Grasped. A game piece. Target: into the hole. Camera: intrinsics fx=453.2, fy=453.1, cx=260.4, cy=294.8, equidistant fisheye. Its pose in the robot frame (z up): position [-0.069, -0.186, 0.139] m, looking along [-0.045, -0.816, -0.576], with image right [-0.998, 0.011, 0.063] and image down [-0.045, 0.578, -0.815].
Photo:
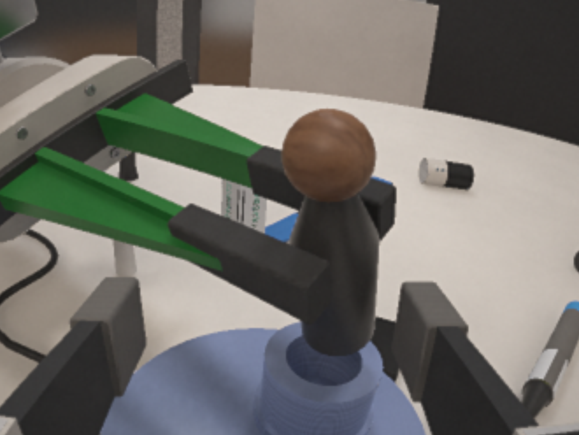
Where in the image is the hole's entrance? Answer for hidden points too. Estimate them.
(324, 357)
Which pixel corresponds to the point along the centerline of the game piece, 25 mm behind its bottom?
(335, 266)
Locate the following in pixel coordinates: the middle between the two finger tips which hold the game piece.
(357, 251)
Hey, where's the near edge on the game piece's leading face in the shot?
(333, 355)
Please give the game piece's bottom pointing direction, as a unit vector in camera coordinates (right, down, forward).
[0.15, 0.65, 0.75]
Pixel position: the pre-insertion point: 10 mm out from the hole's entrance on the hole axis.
(329, 332)
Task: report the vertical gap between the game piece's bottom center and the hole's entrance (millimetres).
11.4
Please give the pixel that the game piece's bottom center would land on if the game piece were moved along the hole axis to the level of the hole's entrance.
(331, 355)
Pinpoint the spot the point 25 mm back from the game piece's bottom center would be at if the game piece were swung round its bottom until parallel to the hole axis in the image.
(353, 251)
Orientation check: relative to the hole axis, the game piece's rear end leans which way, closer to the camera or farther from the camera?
closer
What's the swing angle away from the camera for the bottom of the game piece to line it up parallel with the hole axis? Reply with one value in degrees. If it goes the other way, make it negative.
-17
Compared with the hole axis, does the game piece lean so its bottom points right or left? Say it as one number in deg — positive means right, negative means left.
+8
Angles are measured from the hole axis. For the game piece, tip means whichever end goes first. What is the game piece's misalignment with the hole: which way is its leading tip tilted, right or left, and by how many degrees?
Right, 8 degrees
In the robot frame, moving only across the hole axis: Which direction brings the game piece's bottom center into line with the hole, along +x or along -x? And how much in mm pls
2.4 mm +x
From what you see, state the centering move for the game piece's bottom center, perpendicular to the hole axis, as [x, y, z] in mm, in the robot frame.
[2.4, 1.1, 0.0]
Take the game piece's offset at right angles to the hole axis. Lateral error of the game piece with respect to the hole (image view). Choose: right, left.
Right
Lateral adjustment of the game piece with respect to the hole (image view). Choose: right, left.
Left
